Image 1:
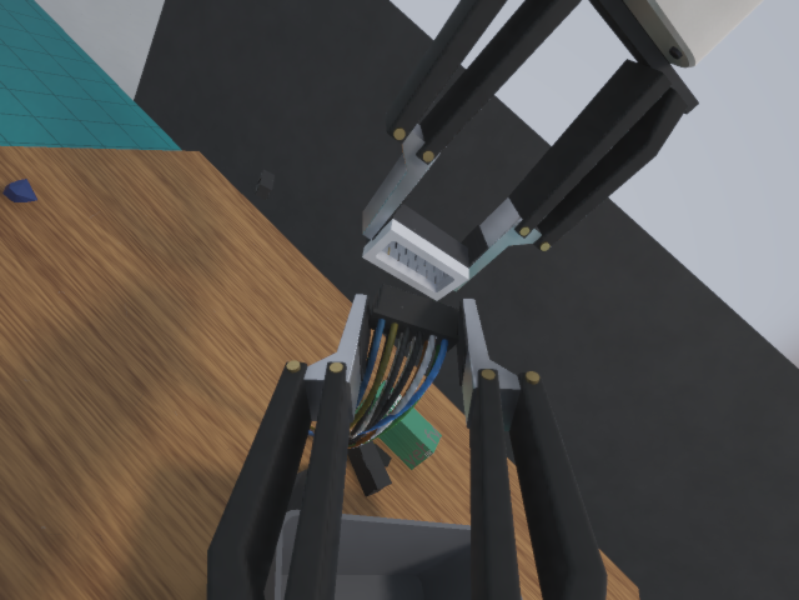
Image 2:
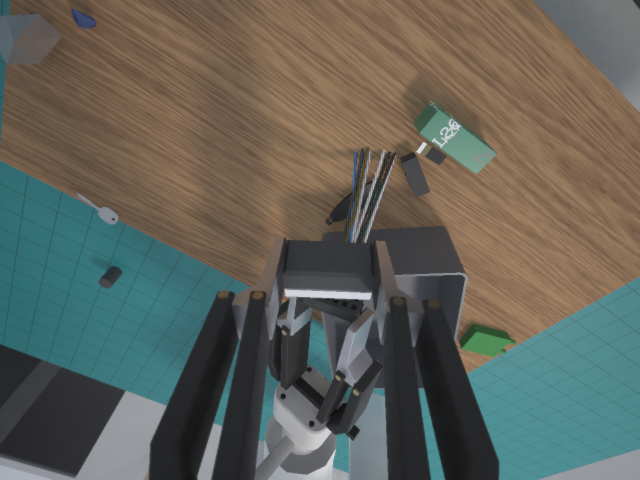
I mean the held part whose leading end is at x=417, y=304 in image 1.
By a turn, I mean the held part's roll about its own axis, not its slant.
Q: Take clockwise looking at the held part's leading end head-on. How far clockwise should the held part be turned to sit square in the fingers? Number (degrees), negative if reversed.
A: +18.7
